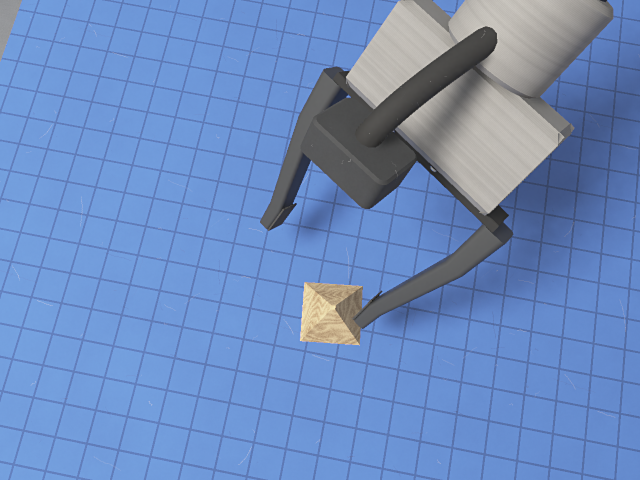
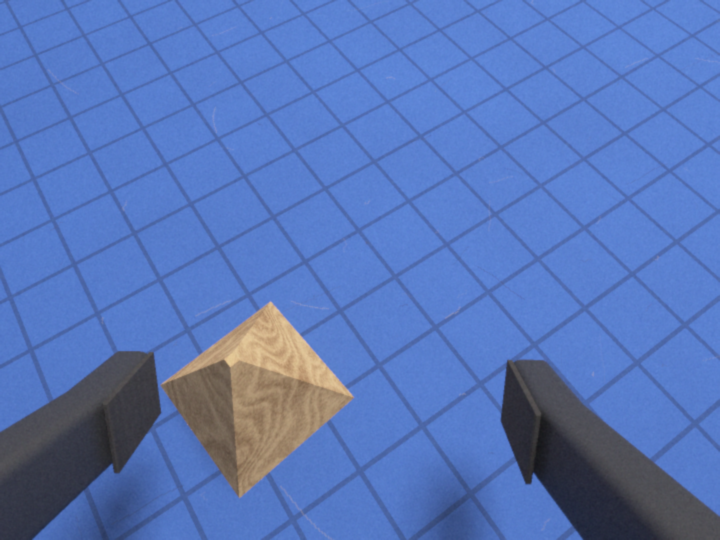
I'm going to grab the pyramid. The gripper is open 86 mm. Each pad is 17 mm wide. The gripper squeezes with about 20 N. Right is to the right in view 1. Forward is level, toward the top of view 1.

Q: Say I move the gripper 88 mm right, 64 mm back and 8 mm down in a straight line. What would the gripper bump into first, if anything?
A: Nothing
